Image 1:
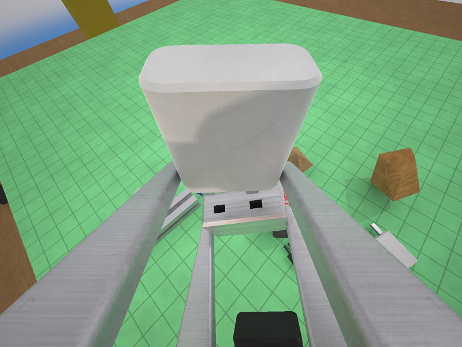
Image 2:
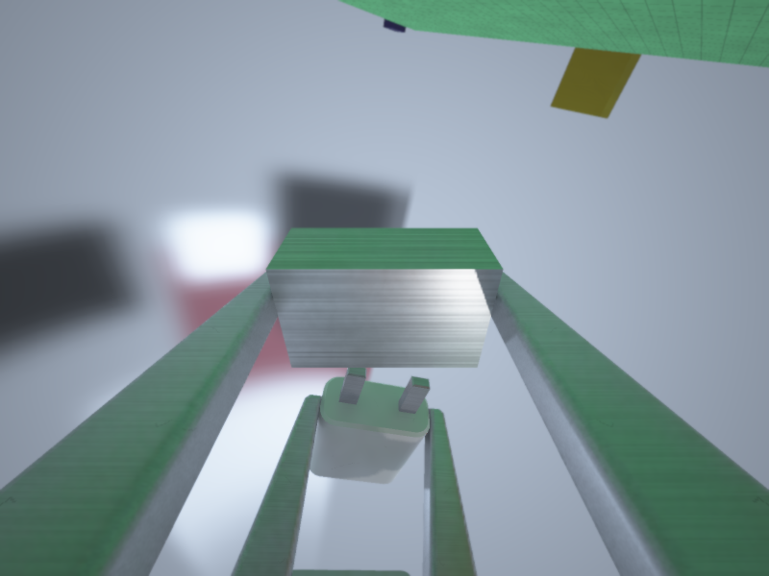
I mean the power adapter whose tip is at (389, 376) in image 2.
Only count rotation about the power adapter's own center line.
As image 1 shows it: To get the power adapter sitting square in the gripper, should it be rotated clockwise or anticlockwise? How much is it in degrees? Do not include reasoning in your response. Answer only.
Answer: 3 deg clockwise
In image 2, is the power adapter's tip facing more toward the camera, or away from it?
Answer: Toward
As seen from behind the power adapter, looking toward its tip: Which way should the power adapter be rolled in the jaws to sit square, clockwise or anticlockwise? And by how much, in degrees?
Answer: 3 deg clockwise
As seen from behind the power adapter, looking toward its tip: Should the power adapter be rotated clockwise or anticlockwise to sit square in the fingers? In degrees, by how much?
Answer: 3 deg clockwise
